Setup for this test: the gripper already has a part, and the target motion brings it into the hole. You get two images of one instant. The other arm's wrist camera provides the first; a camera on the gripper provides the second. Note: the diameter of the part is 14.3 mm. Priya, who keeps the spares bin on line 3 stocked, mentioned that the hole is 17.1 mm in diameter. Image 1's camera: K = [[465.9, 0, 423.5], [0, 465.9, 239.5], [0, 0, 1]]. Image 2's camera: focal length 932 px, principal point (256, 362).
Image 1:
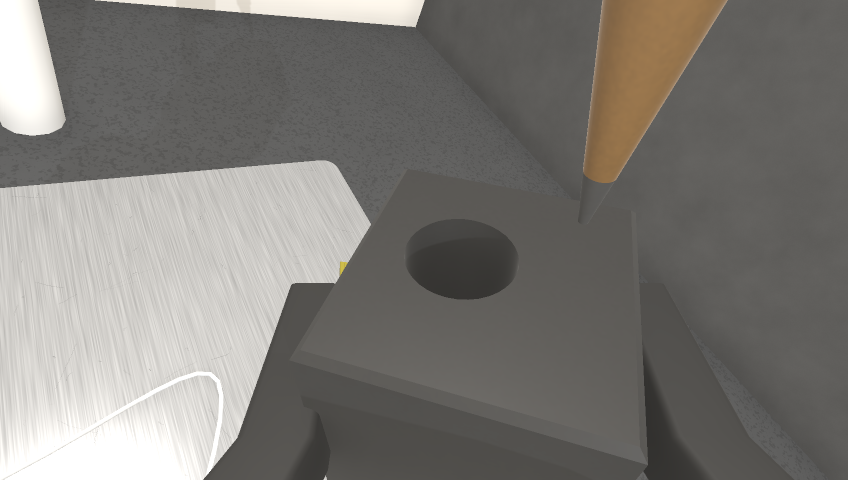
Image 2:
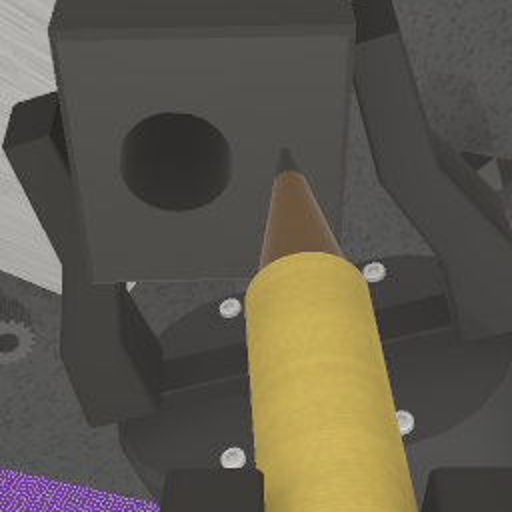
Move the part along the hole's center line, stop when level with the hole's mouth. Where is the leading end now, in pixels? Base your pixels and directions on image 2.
(282, 128)

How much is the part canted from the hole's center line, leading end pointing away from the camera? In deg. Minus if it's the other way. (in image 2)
0

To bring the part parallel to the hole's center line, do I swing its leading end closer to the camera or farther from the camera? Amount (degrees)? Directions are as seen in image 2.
0°

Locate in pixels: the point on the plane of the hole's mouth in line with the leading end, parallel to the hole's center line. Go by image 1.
(572, 254)

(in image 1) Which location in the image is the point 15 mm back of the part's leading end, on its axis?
(616, 125)

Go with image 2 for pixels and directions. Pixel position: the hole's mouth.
(176, 163)

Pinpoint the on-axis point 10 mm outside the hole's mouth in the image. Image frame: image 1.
(466, 202)

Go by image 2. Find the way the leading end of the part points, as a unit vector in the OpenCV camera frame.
[-0.05, -0.69, 0.72]

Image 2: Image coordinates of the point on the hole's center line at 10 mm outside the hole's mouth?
(173, 202)

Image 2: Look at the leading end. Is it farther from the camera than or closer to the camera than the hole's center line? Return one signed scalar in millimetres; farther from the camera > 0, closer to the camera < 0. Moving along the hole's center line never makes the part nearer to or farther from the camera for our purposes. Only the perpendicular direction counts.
-5.5

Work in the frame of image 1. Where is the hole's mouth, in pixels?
(461, 255)

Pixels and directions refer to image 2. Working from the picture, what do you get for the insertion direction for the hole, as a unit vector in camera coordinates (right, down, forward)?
[-0.03, -0.69, 0.72]

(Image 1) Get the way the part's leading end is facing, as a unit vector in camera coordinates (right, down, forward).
[-0.04, 0.74, 0.68]

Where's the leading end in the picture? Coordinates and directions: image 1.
(583, 221)

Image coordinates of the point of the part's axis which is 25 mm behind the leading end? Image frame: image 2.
(301, 261)

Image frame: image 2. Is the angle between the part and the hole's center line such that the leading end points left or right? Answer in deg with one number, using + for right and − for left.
-1

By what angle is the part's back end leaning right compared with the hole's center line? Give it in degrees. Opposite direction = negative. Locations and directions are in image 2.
1

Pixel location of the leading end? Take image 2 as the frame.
(285, 152)
